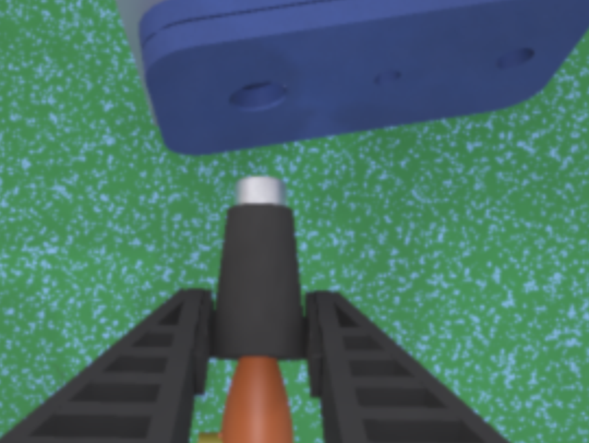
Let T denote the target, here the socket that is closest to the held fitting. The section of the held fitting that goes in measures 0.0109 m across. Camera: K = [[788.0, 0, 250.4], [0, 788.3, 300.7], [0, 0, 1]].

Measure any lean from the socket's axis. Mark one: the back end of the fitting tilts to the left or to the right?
left
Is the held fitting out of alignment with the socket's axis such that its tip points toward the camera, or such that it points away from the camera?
toward
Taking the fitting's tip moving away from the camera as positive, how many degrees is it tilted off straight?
-3°
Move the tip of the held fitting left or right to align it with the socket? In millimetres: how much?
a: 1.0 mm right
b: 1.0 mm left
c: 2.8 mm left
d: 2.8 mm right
d
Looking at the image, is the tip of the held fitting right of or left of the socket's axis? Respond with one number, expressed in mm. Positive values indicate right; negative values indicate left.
-2.8
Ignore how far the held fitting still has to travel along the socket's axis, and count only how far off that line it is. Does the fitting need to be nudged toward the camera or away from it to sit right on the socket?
Away from it
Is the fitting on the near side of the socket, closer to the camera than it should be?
Yes
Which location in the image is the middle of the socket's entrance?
(258, 97)
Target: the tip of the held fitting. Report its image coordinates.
(260, 183)
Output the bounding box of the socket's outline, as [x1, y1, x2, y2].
[231, 83, 286, 110]
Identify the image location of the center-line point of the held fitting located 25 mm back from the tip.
(258, 302)
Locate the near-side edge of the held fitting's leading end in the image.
(258, 176)
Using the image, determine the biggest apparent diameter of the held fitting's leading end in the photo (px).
49
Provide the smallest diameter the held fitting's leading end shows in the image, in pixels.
14
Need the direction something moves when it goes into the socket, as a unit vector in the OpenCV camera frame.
[-0.15, -0.97, 0.20]
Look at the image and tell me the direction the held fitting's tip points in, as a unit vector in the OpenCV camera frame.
[0.02, -0.99, 0.14]
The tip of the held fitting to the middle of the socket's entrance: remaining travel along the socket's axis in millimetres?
22.8 mm
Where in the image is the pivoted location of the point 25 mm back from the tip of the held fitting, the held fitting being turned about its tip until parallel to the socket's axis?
(280, 299)
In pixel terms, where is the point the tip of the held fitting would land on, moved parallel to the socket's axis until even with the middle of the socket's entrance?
(243, 84)
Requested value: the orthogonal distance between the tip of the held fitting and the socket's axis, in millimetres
7.8
